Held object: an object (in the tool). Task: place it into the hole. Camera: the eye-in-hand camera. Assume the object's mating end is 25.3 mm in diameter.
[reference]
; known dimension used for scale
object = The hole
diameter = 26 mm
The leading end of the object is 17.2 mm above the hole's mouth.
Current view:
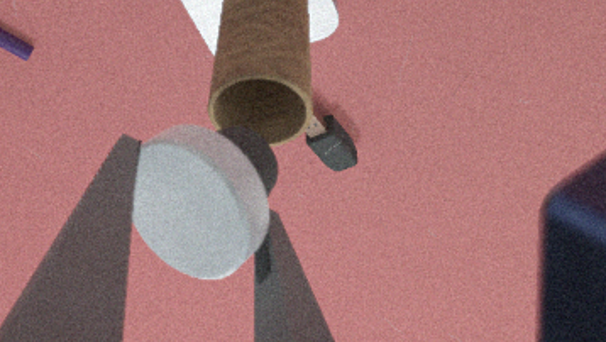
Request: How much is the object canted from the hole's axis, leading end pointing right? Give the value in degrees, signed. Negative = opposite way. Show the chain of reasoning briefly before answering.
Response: Leading end at (244, 161)
20 mm back along its center line: (200, 196)
If it were straight, that would be at (239, 226)
The difference has a component of 41.0 px left
At about 4.24 px/mm, that's 41.0 / 4.24 = 9.7 mm
Its rear end leans asin(9.7 / 20) = 29° that way, so its leading end points right
Answer: 29
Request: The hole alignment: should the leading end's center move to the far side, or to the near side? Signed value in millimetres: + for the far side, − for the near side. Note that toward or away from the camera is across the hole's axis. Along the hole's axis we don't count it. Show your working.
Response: Leading end at (244, 161), hole at (259, 113)
Gap along the axis ≈ 17.2 mm
Pushed straight in, it lands at (247, 114)
Its miss has a component of 1.9 px to the far side
Scale that way ≈ 2.52 px/mm
Offset = 1.9 / 2.52 = 0.8 mm
Answer: -0.8
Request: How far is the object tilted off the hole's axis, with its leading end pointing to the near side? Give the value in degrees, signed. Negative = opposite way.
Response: -19
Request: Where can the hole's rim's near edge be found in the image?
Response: (261, 78)
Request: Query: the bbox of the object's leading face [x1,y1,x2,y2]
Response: [212, 125, 278, 196]
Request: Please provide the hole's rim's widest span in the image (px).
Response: 94 px
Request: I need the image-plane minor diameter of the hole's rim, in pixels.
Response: 65 px
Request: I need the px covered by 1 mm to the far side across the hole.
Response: 2.5
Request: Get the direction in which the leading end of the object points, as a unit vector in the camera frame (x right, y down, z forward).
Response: [0.58, -0.32, 0.75]
